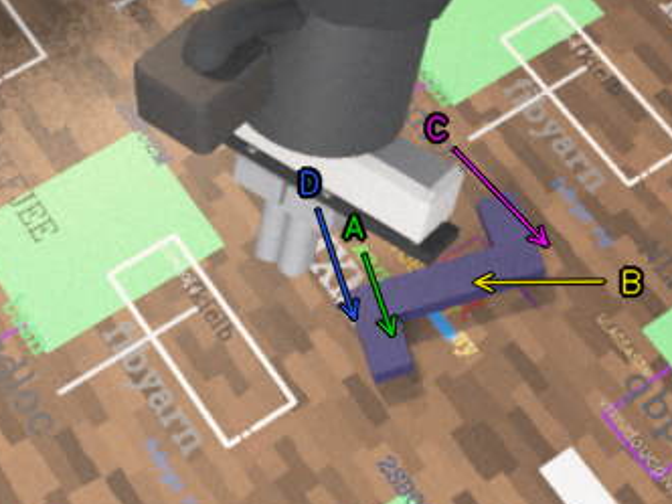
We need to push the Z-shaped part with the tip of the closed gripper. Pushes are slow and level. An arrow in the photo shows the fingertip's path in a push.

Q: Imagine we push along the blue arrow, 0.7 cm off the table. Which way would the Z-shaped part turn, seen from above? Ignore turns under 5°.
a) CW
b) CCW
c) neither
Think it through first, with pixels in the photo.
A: The push goes from (317, 209) to (353, 318).
In the photo, it goes mostly down.
The center of mass is at (445, 285).
The push's line passes left of the center of mass.
Pushing down, left of the center of mass, turns it counterclockwise.
Answer: b
